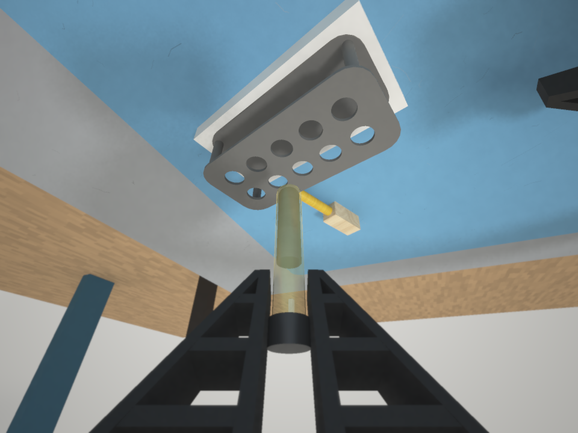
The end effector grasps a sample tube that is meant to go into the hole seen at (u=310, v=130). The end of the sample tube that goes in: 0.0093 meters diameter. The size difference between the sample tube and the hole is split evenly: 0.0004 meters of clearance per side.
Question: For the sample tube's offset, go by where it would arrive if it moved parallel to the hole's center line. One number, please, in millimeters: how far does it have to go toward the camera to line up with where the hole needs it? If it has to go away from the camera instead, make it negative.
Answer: +7.5 mm

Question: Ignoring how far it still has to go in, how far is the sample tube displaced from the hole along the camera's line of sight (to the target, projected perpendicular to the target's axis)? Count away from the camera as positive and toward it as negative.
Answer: +7.5 mm

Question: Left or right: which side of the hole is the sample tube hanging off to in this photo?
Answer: left

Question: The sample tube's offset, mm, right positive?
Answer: -8.8 mm

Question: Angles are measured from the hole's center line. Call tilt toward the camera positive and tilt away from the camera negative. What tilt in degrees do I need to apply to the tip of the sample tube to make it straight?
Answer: +4°

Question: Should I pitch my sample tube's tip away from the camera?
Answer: No.
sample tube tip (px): [288, 191]
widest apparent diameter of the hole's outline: 24 px
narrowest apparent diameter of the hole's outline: 20 px
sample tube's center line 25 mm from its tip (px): [288, 247]
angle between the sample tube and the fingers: 23°
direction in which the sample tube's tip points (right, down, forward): [0.00, -0.78, 0.62]
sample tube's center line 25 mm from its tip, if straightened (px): [287, 250]
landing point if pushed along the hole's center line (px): [290, 145]
